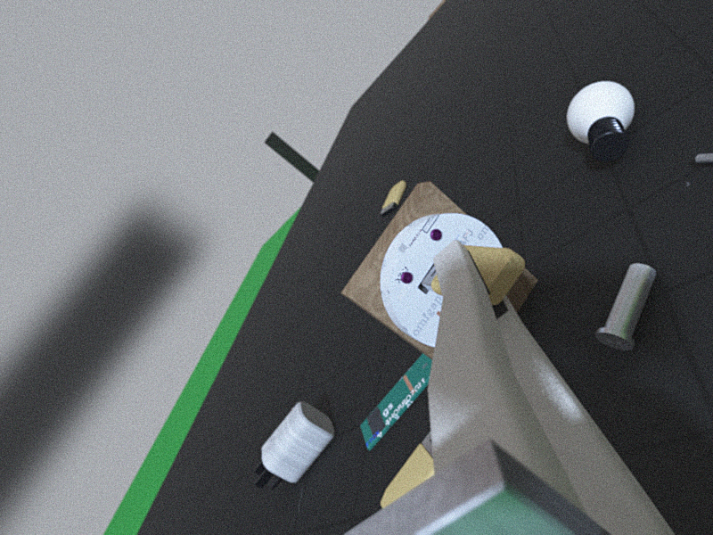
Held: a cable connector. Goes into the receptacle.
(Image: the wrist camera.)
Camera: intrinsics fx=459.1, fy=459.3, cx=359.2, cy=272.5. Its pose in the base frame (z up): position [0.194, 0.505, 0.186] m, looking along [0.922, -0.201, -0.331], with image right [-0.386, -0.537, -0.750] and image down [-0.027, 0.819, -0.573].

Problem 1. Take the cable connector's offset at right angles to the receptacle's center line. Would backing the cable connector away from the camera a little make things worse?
No
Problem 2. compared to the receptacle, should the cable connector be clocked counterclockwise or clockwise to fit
counterclockwise
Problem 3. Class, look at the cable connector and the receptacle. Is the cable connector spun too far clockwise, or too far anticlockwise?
clockwise
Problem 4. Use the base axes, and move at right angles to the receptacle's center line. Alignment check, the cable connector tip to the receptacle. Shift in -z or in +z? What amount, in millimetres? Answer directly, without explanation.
-z, 7.2 mm
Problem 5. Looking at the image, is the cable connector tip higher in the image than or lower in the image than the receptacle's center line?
Higher
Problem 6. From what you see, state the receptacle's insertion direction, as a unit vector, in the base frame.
[1.00, -0.09, 0.00]
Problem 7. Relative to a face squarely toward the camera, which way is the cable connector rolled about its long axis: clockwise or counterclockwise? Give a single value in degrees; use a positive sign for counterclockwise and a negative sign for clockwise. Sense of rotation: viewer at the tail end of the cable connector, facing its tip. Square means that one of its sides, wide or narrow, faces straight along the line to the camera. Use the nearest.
-29
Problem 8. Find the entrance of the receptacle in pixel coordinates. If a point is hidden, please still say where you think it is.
(434, 272)
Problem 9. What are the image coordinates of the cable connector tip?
(439, 267)
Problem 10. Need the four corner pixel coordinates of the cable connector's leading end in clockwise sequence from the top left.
(449, 244), (458, 252), (429, 291), (420, 283)
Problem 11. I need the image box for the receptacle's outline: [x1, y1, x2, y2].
[417, 250, 451, 294]
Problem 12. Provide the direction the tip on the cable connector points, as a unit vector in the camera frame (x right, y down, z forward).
[-0.34, -0.10, 0.94]
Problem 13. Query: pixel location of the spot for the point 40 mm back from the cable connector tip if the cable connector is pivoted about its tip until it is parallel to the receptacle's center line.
(502, 278)
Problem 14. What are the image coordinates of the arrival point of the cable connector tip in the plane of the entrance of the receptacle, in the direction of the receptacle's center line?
(421, 264)
